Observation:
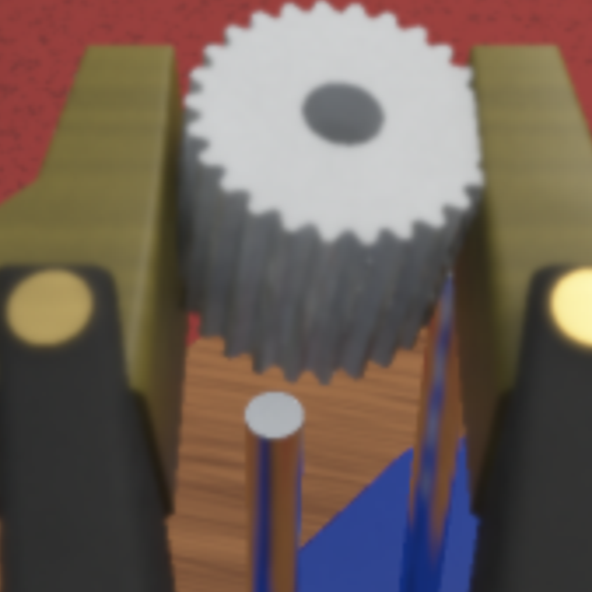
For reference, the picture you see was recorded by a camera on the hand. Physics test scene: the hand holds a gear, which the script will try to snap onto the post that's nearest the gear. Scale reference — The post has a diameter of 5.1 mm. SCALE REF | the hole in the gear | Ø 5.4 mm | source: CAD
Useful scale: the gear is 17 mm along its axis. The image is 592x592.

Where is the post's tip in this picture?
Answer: (274, 414)

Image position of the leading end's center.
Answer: (306, 263)

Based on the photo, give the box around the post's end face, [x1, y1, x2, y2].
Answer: [245, 392, 303, 437]

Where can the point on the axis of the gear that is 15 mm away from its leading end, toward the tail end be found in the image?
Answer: (338, 133)

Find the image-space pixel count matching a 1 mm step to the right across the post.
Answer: 11.5

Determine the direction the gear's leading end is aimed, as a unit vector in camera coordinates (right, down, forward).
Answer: [-0.15, 0.64, 0.75]

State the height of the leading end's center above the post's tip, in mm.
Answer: 22.7 mm

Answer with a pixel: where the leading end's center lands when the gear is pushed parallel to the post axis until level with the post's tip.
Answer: (300, 463)

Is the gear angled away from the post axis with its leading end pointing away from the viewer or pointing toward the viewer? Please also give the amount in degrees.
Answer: away, 13°

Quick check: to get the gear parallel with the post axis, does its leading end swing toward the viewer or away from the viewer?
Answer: toward

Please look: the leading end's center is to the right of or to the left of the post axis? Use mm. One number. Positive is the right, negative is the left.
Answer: 2.3

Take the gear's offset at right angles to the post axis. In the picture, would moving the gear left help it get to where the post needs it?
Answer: Yes

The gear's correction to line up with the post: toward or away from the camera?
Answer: Away

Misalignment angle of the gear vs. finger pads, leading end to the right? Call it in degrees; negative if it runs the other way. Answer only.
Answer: -9

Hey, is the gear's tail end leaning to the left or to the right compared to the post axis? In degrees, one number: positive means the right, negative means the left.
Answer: 7

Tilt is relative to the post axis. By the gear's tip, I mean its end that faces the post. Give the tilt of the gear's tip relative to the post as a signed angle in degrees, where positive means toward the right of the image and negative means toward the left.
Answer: -7°
